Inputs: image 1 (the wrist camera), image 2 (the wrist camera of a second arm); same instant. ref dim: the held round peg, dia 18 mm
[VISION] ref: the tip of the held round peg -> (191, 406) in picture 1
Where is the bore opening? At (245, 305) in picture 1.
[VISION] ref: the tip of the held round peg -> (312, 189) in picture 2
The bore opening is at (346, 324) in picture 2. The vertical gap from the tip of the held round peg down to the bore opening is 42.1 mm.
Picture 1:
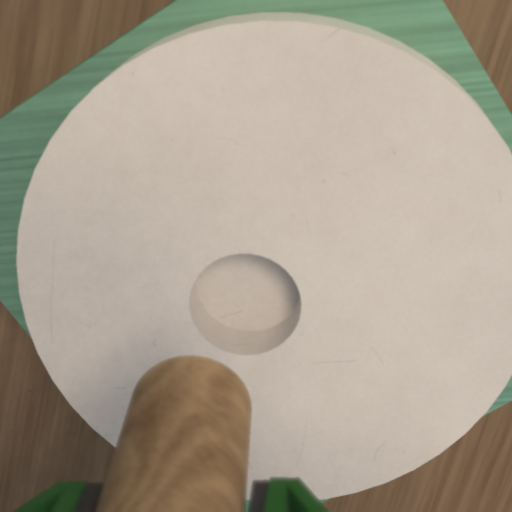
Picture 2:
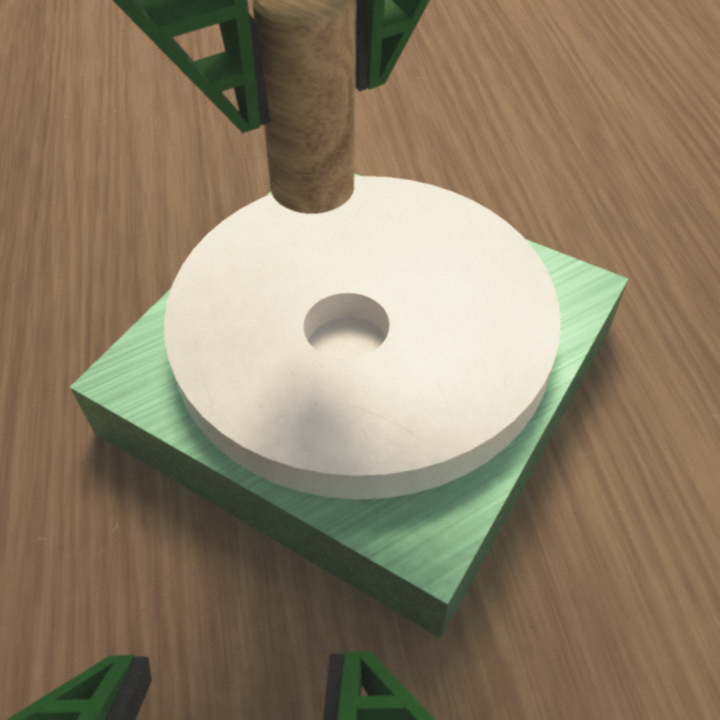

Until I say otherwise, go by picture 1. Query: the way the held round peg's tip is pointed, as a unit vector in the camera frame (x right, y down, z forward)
[-0.03, -0.27, 0.96]

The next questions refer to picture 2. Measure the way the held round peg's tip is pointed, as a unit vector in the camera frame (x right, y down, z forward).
[-0.01, 0.64, 0.77]

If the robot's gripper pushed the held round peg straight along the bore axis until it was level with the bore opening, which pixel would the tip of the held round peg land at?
(323, 318)

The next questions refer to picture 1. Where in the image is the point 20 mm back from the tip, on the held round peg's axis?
(175, 493)

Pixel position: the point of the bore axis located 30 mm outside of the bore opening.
(230, 389)

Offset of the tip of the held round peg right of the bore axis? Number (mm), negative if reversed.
-5.3

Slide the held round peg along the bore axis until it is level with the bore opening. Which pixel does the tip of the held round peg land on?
(222, 283)

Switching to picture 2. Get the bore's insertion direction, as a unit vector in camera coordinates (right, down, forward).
[0.02, 0.61, 0.79]

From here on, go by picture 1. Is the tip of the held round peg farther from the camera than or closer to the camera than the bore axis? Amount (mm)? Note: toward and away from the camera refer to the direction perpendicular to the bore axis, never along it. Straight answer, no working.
Closer, 3.6 mm

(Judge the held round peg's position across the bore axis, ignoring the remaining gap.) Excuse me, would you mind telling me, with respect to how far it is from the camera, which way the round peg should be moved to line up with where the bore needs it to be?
Farther from the camera

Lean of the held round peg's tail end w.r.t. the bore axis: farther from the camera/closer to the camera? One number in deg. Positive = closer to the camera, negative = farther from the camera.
1.3
